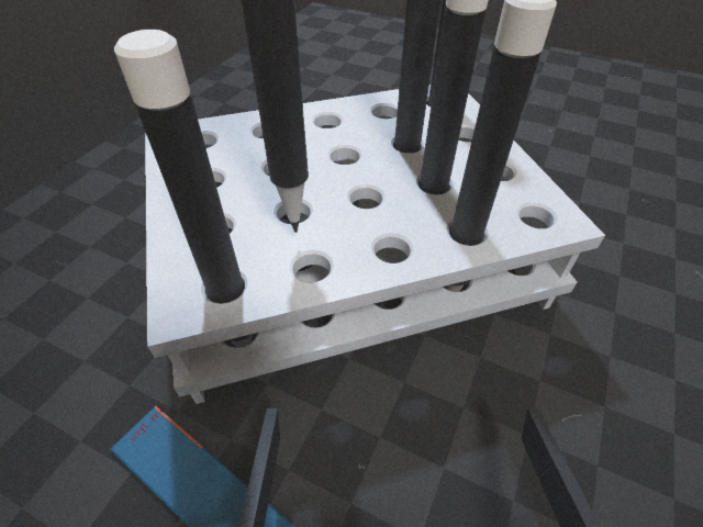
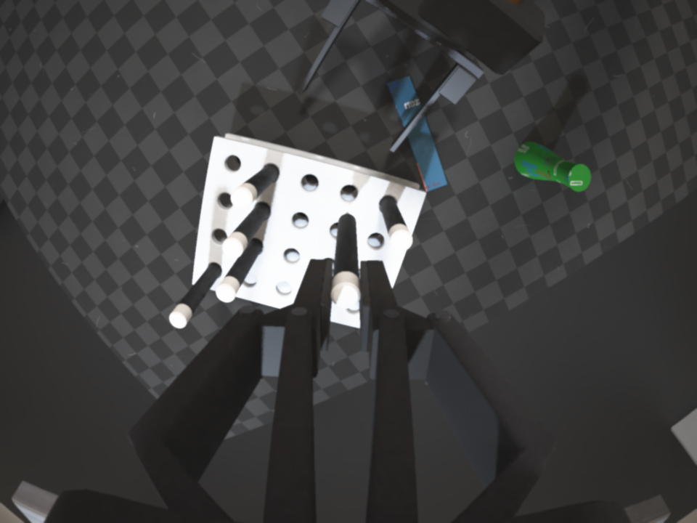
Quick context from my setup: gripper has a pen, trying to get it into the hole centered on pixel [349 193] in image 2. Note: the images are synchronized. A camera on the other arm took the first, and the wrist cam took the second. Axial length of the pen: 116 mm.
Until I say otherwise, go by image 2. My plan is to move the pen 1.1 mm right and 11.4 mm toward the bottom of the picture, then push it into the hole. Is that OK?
No. That move goes the wrong way. Shift the pen 1.1 mm right and 11.4 mm toward the top of the picture. Then slide it straight in.

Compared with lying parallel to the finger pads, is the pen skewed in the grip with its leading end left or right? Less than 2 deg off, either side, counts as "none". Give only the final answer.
none
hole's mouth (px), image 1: [311, 265]
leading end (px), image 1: [295, 231]
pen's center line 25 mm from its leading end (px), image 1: [288, 166]
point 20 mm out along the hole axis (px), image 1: [307, 218]
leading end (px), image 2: [347, 212]
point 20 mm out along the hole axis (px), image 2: [349, 201]
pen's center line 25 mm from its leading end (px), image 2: [347, 223]
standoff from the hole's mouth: 5.0 mm
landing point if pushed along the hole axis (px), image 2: [347, 210]
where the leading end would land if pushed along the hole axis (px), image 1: [297, 242]

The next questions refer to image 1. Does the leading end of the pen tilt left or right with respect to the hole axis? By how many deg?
0 deg

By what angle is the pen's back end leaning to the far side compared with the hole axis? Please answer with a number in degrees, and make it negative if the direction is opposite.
0
